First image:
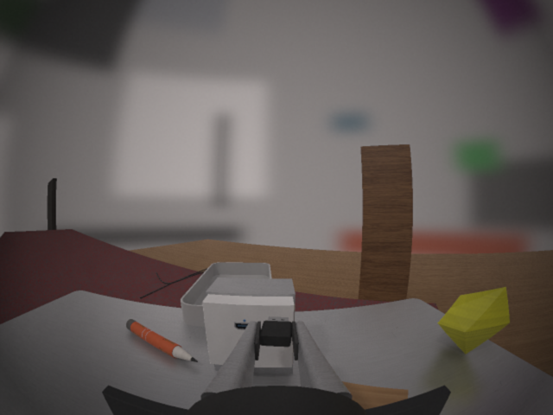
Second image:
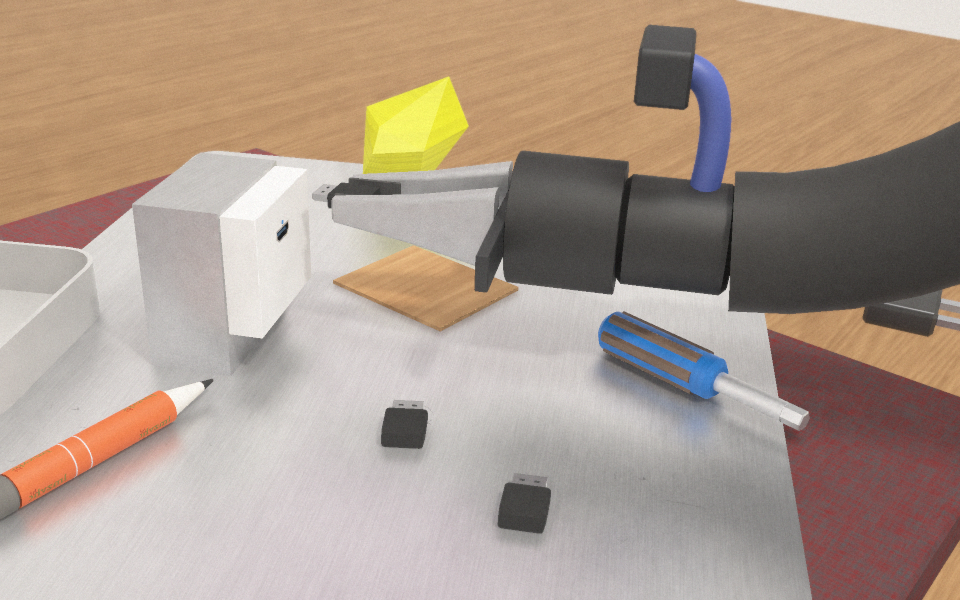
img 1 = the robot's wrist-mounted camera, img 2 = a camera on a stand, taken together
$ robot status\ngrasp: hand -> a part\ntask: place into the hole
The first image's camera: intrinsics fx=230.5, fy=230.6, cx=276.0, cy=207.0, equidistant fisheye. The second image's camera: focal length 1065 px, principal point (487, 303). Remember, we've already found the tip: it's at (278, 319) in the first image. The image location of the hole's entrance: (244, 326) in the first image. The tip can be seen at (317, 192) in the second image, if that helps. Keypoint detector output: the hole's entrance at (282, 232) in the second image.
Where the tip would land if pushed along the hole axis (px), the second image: (299, 190)
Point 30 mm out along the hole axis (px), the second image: (342, 239)
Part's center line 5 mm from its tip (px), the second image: (327, 194)

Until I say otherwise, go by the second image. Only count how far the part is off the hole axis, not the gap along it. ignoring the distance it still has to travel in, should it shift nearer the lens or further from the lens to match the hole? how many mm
nearer the lens, 19 mm

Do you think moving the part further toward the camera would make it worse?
No
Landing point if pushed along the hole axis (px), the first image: (278, 313)

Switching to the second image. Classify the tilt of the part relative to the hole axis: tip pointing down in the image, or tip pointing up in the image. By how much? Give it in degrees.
Up, 1°

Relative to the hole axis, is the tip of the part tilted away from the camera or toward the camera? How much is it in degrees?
Away, 5°

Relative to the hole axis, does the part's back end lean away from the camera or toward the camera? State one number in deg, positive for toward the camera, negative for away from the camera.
5
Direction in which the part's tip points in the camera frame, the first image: [0.08, 0.01, 1.00]
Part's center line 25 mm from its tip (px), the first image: (275, 337)
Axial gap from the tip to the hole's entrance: 9 mm
